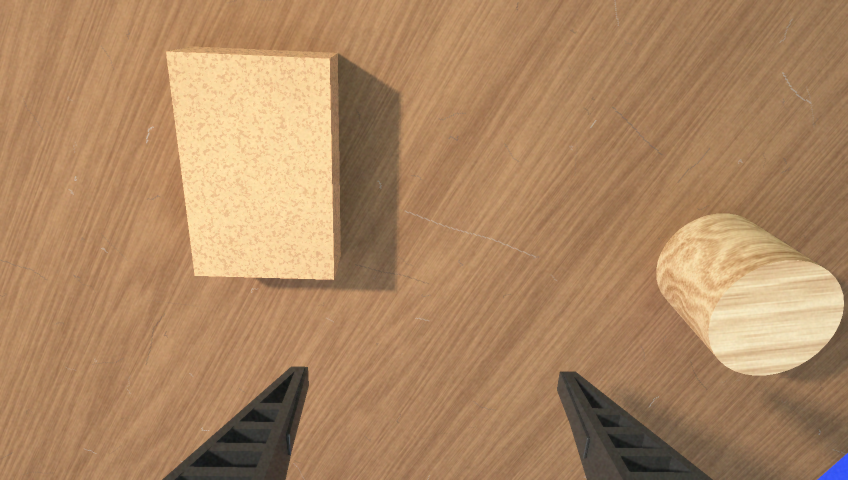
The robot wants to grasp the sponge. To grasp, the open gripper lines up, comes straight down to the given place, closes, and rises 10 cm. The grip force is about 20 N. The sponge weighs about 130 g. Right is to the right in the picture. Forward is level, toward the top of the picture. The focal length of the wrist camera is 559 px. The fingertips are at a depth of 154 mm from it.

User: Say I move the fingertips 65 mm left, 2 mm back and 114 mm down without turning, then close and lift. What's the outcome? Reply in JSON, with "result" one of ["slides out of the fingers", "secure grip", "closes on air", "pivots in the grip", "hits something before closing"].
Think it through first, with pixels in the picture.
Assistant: Open fingertips: (208, 228) and (358, 233)
Their height above the table: 12 mm
Way in: a finger hits the sponge at (197, 247).
Answer: {"result": "hits something before closing"}
